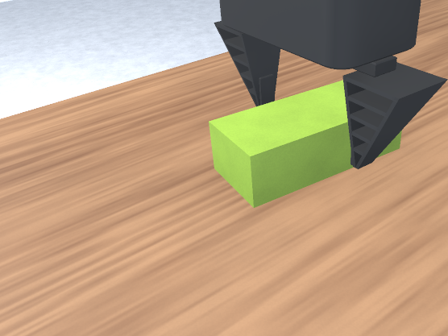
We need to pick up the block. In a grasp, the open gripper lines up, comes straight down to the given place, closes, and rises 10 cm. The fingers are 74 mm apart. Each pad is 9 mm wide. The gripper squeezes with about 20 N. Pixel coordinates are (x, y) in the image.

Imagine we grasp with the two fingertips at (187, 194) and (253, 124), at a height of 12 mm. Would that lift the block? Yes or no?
No
